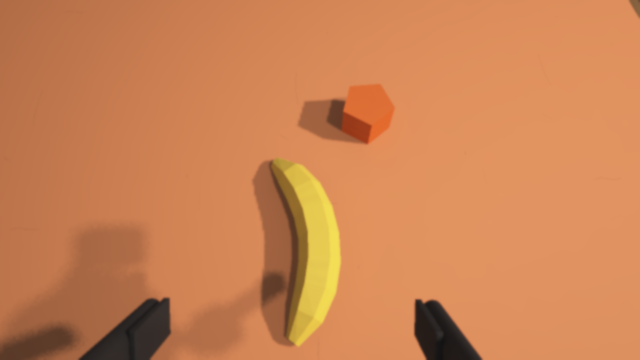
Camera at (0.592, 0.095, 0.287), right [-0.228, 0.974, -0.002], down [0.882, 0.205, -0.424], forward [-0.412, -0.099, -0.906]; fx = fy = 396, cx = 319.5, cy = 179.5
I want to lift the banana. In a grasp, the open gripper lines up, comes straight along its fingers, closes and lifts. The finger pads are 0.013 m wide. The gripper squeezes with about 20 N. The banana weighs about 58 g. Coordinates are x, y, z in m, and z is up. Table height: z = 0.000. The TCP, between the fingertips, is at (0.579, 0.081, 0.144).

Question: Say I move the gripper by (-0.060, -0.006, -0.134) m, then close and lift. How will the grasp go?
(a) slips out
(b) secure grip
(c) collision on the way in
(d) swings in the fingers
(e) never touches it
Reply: b
